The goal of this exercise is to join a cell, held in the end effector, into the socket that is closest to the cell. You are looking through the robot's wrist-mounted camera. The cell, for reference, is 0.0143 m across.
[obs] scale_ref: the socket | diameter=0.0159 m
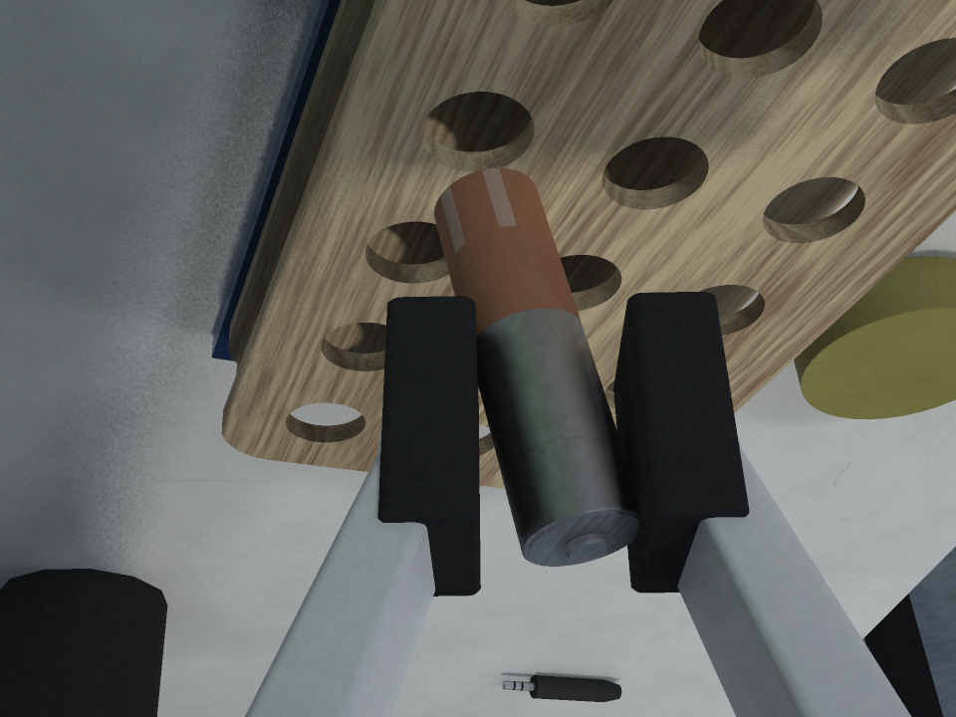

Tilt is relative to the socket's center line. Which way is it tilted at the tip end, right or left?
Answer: left

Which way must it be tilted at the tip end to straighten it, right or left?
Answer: right

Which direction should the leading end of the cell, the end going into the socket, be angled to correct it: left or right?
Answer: right
